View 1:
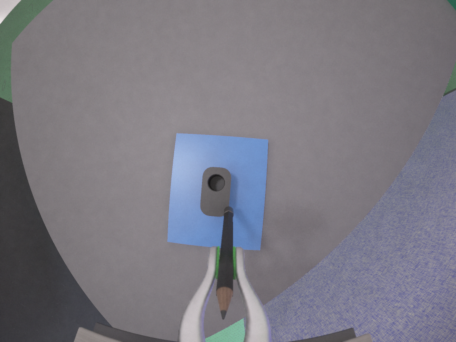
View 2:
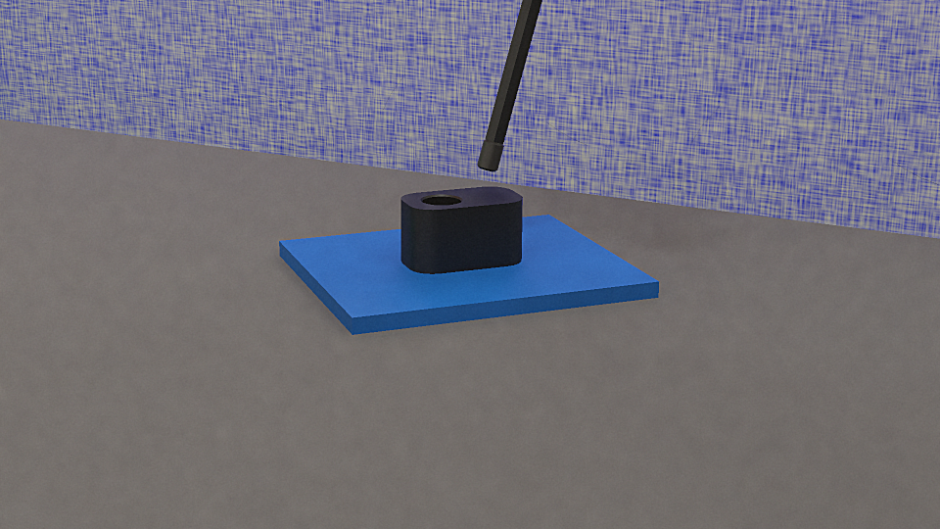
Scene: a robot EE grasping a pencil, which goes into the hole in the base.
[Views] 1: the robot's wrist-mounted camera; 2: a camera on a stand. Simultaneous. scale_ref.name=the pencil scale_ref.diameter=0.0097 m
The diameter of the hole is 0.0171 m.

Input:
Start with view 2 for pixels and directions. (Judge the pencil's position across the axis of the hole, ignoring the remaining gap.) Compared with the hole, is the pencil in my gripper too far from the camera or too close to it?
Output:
It's too far from the camera.
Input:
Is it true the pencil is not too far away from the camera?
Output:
No
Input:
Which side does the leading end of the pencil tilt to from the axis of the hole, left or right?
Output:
left
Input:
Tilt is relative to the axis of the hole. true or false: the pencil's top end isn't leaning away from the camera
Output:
false
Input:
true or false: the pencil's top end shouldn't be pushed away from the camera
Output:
true
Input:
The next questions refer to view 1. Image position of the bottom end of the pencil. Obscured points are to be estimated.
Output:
(228, 210)
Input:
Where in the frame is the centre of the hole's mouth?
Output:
(216, 182)
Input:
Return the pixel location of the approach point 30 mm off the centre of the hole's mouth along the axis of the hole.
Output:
(213, 181)
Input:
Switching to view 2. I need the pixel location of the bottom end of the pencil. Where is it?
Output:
(486, 169)
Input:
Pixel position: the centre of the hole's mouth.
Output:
(441, 199)
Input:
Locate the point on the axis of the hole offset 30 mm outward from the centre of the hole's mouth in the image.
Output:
(441, 132)
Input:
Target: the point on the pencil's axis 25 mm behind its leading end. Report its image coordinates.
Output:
(501, 115)
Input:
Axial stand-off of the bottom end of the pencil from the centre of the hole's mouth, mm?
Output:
8 mm
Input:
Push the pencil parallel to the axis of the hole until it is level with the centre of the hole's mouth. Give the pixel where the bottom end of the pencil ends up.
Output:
(486, 186)
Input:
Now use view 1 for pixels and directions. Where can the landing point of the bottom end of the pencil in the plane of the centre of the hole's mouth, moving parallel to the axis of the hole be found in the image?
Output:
(228, 209)
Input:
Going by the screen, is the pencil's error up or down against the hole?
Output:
The error is down on the screen.
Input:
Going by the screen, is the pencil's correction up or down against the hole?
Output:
The correction is up on the screen.
